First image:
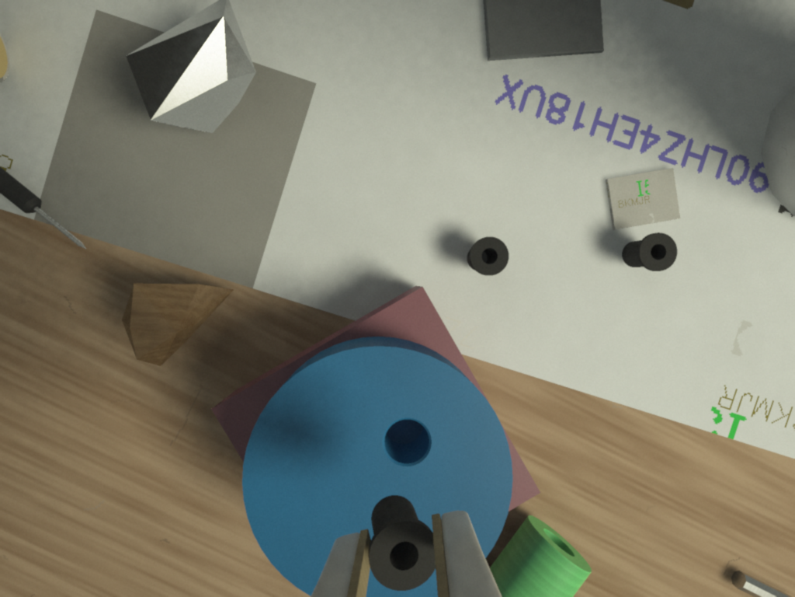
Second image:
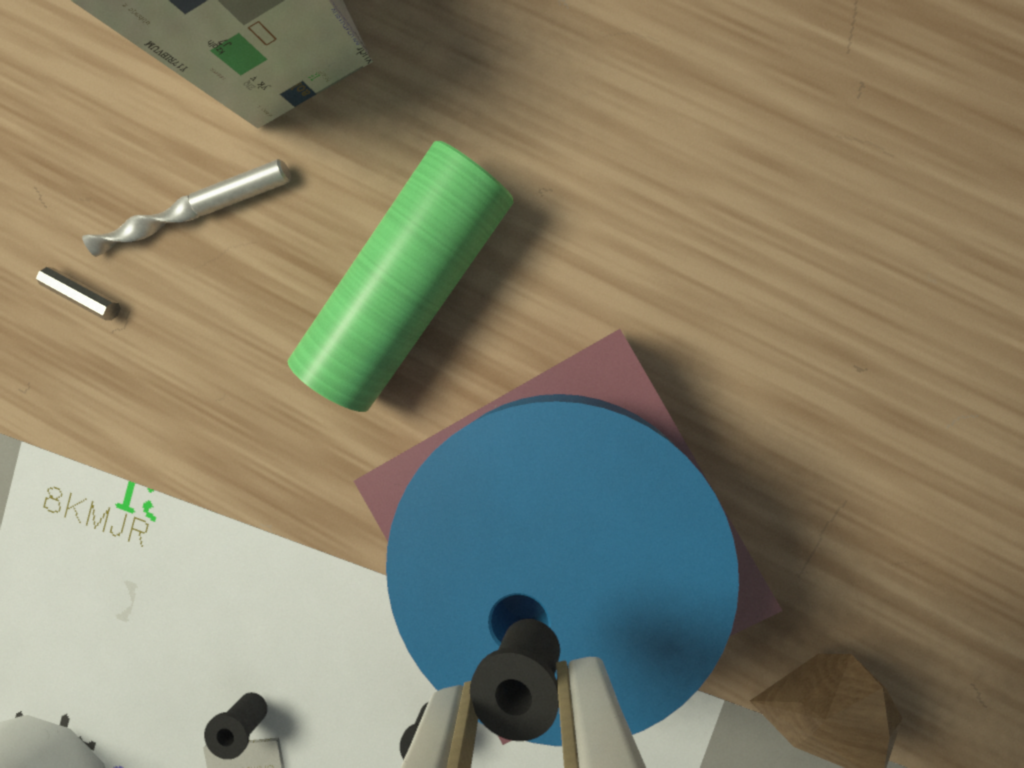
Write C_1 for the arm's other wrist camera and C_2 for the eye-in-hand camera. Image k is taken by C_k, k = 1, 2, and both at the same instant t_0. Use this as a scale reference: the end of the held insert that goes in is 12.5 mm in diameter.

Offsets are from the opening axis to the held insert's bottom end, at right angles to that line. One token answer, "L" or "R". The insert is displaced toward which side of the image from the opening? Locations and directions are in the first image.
L
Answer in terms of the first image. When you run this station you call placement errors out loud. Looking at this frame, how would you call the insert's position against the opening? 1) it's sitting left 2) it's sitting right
1
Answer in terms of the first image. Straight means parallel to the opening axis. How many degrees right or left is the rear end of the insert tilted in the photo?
6° right.
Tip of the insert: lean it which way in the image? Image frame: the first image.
Right
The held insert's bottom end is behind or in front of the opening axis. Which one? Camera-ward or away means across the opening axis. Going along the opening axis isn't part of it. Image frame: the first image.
Behind
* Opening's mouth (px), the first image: [407, 442]
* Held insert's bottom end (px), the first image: [393, 517]
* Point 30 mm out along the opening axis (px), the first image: [414, 478]
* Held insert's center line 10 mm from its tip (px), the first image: [398, 536]
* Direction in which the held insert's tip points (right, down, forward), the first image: [-0.13, -0.03, 0.99]
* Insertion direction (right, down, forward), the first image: [-0.03, -0.04, 1.00]
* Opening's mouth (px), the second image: [519, 624]
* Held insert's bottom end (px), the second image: [531, 647]
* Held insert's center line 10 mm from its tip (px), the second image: [522, 671]
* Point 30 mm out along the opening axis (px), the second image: [505, 684]
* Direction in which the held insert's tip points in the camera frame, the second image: [0.22, -0.06, 0.97]
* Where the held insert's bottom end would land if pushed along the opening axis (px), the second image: [541, 589]
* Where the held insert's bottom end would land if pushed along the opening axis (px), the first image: [390, 470]
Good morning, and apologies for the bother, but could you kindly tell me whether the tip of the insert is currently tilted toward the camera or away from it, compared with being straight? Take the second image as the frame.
Toward
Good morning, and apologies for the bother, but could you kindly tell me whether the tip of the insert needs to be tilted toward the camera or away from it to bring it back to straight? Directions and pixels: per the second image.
Away
